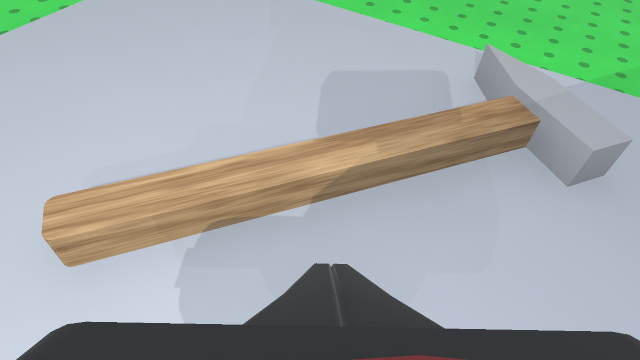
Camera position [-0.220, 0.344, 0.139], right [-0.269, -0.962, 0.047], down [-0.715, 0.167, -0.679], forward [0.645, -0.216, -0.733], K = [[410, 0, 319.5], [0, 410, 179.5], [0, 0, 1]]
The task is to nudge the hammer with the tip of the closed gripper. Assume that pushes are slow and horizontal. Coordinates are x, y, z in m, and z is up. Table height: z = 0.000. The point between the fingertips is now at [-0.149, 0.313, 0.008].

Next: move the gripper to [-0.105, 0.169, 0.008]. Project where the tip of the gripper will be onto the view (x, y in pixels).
[577, 134]

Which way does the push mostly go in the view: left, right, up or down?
right

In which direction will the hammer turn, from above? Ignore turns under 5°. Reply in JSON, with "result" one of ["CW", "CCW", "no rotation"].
{"result": "CCW"}

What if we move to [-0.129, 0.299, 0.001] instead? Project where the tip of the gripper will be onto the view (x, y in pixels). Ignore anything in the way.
[349, 230]
